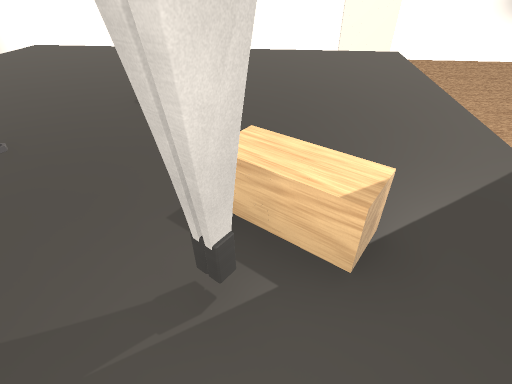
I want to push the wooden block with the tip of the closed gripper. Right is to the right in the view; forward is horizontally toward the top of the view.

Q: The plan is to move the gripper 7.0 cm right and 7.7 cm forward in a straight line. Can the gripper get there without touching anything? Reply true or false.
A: false
